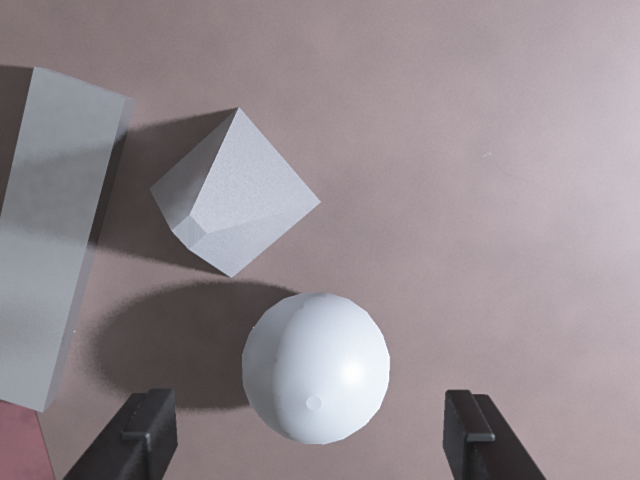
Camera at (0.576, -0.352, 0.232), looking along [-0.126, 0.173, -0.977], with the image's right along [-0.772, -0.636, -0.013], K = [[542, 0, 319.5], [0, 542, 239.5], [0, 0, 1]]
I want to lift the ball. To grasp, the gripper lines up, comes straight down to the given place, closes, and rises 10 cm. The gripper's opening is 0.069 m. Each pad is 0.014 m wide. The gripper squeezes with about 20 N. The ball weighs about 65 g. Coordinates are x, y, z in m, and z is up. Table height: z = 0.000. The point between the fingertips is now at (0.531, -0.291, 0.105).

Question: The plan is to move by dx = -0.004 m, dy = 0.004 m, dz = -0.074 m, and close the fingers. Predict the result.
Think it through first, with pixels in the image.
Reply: Open fingertips: (228, 331) and (403, 331)
Their height above the table: 0.031 m
Way in: clear.
The fingers overlap it by 0.026 m from their tips.
Width at the pads: 0.055 m
Once gripped, the pads press on it about 20° from head-on.
Weight: about 65 g
Center of mass: (315, 365), 0.016 m horizontally from the middle of where it's gripped
The pads can hold that.
Answer: It's held firmly, and lifts cleanly.

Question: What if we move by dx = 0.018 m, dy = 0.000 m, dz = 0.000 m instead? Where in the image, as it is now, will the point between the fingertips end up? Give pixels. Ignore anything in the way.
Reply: (253, 376)

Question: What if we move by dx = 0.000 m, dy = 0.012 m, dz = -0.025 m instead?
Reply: (286, 400)

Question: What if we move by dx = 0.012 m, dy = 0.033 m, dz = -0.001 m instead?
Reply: (197, 476)

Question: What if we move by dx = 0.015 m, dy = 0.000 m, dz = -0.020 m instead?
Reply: (270, 351)
